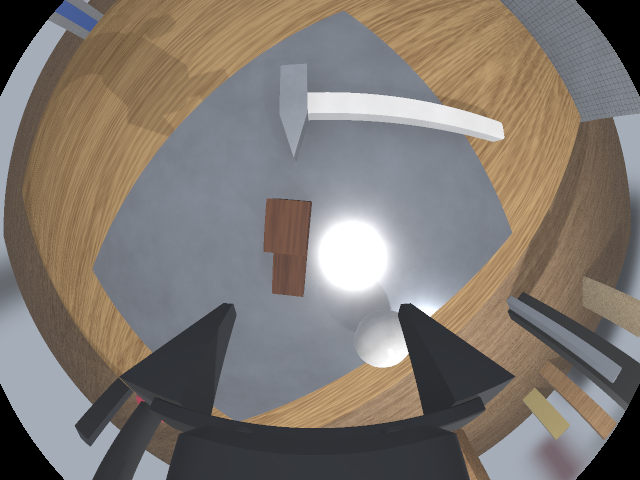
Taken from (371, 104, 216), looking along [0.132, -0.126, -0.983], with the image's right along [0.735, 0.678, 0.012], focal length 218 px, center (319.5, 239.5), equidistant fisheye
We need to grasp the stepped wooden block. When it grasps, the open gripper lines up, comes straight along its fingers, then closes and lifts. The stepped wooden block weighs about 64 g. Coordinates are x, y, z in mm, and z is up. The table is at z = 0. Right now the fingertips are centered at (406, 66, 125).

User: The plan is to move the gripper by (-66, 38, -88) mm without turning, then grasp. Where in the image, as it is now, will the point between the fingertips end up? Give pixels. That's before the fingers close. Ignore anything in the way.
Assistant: (289, 174)

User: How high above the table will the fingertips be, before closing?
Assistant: 37 mm

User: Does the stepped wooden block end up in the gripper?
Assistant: No.
